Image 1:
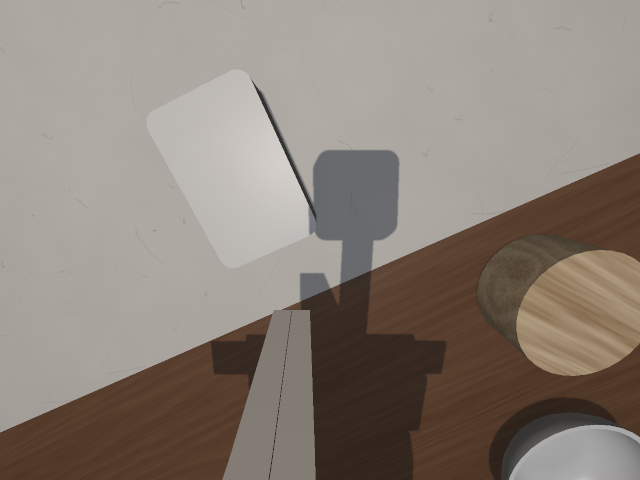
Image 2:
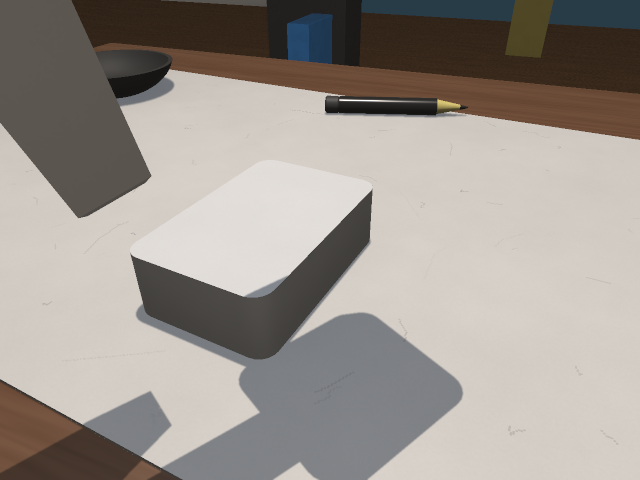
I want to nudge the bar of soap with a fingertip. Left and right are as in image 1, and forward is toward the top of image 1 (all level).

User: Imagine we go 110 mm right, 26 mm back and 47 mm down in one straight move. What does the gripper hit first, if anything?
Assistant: The cylinder
